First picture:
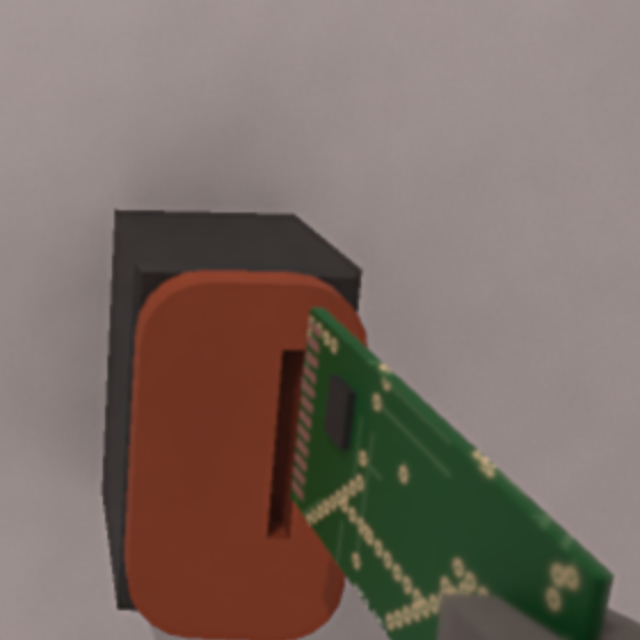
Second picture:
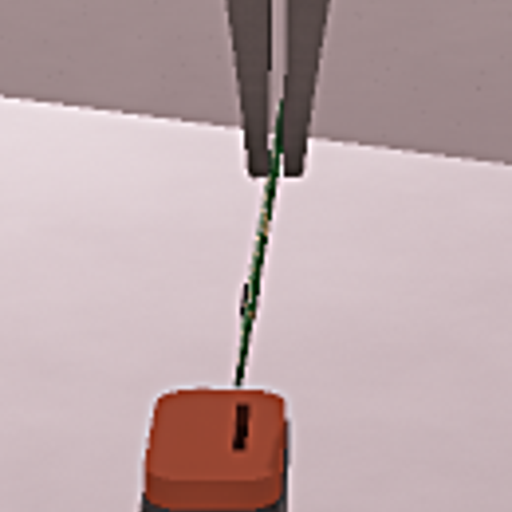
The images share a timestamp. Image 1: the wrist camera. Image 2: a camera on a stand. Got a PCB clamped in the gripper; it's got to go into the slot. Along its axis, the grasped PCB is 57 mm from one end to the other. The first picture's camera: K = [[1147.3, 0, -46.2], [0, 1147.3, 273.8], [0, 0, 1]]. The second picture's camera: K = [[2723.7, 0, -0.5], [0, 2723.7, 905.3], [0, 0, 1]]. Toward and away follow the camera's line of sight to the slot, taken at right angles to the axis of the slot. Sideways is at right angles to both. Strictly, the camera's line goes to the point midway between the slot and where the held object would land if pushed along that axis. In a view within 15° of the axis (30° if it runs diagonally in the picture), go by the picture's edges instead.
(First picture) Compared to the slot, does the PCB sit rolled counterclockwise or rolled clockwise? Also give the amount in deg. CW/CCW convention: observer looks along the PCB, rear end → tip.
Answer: Counterclockwise, 1.0 deg
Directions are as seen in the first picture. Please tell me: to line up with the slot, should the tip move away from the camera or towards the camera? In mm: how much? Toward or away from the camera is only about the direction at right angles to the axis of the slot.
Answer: Away, 9.1 mm
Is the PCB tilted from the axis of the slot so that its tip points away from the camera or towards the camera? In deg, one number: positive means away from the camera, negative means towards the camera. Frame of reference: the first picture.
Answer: -9.7
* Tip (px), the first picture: (305, 404)
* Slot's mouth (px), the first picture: (286, 446)
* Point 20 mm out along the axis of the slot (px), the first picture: (320, 508)
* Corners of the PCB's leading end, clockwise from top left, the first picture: (309, 307), (322, 306), (301, 496), (289, 496)
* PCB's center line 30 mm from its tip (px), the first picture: (415, 533)
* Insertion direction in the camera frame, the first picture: [0.07, -0.23, 0.97]
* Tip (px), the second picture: (240, 360)
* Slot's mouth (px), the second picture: (241, 427)
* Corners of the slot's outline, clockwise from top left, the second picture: (237, 403), (250, 404), (245, 451), (231, 451)
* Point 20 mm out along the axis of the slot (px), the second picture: (242, 344)
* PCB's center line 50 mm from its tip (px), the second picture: (275, 155)
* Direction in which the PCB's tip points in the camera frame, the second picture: [-0.10, 0.77, 0.63]
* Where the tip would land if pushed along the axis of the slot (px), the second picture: (239, 409)
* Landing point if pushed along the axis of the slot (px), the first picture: (285, 374)
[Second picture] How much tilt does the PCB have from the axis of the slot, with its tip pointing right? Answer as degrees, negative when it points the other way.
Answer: -8.5
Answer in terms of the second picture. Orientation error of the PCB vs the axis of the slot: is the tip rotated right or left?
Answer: Left
